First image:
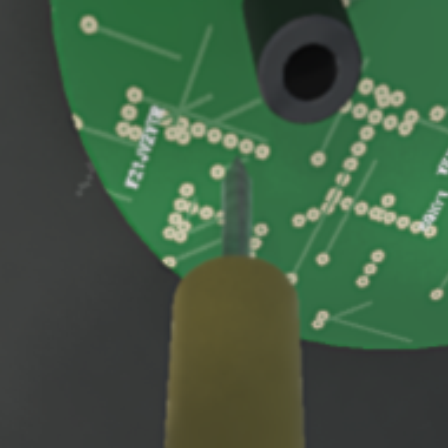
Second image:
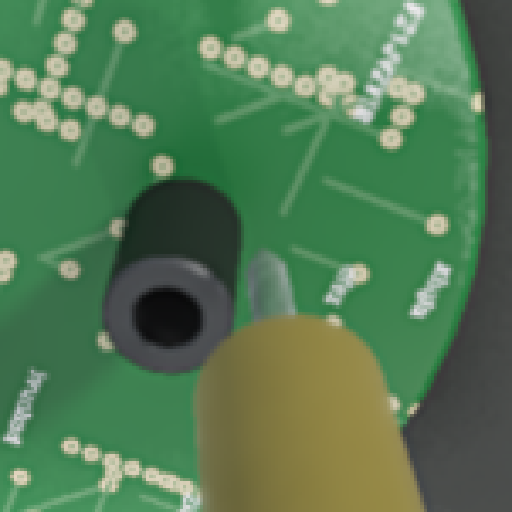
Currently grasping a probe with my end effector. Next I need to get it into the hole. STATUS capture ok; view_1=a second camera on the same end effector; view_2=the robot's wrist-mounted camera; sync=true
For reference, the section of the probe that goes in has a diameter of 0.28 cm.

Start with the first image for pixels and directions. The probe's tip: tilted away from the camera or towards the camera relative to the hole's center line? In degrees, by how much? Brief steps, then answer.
Tip at [237, 157]
30 mm back along its center line: [235, 360]
If it were straight, that would be at [271, 344]
The difference has a component of 7.1 px away from the camera
At about 9.03 px/mm, that's 7.1 / 9.03 = 0.8 mm
Its rear end leans asin(0.8 / 30) = 2° that way, so its tip points towards the camera
Answer: towards, 2°

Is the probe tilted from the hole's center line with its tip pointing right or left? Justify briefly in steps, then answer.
Tip at [237, 157]
30 mm back along its center line: [235, 360]
If it were straight, that would be at [271, 344]
The difference has a component of 39.2 px left
At about 11.47 px/mm, that's 39.2 / 11.47 = 3.4 mm
Its rear end leans asin(3.4 / 30) = 7° that way, so its tip points right
Answer: right

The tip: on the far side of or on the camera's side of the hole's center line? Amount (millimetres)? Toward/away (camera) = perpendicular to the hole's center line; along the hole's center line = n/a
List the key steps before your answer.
The first image: tip at [237, 157], hole at [310, 74]
The second image: tip at [262, 250], hole at [167, 319]
Let g be the gap along the axis, d the offset away from the first image's camera, and s the offset to the right in the first image
s ≈ -9.1 mm
In the first image it looks 4.6 mm out along the axis: 0.46 g + 0.88 d + 0.08 s = 4.6
In the second image it looks -6.4 mm out along the axis: 0.49 g - 0.79 d + 0.38 s = -6.4
Solving: g = 2.0 mm, d = 5.0 mm
Answer: far side, 5.0 mm
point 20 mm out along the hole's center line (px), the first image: [342, 186]
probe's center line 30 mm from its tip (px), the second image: [300, 460]
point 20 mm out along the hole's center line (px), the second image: [140, 464]
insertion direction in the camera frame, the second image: [0.09, -0.52, 0.85]
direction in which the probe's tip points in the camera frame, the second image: [-0.02, -0.48, 0.88]
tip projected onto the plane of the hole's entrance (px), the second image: [262, 239]
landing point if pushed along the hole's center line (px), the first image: [235, 147]

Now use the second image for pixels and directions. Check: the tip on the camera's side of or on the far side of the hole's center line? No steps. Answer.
camera's side

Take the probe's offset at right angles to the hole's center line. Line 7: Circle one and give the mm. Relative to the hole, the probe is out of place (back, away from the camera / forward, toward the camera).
Forward, toward the camera, 8.0 mm

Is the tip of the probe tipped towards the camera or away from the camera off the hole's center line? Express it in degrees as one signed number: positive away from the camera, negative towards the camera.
4

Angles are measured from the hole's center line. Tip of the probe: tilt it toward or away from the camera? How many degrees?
Toward, 4°
